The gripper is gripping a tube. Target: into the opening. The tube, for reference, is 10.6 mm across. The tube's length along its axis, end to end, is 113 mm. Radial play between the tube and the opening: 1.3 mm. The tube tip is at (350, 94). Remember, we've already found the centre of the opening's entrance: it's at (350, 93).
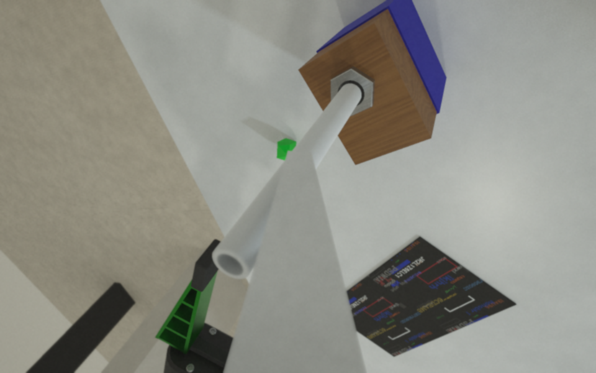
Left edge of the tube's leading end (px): (340, 92)
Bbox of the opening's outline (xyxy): [337, 80, 364, 106]
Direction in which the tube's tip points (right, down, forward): [0.38, -0.57, 0.73]
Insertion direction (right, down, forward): [0.38, -0.57, 0.73]
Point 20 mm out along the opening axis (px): (338, 110)
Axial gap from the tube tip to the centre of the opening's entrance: 0.6 mm
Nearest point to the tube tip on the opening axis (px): (350, 94)
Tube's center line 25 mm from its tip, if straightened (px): (335, 116)
